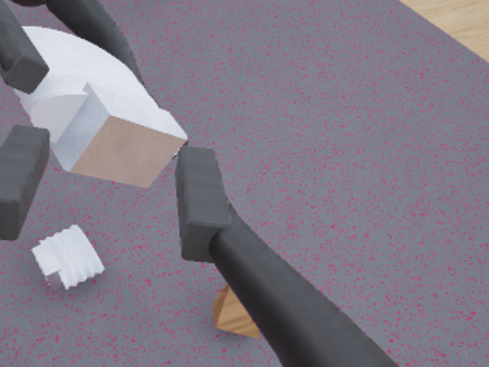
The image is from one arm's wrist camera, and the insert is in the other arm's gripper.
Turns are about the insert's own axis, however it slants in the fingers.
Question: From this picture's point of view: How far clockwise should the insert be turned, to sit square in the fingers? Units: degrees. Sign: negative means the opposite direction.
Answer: 6.7
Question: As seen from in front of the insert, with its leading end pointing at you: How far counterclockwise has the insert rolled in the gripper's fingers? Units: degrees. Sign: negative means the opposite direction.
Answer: 6.7
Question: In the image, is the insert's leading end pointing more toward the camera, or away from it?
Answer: Toward
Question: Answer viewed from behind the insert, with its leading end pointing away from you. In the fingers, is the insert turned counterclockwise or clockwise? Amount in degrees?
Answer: Clockwise, 6.7°
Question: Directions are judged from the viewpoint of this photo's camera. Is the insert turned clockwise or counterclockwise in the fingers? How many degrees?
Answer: Counterclockwise, 6.7°
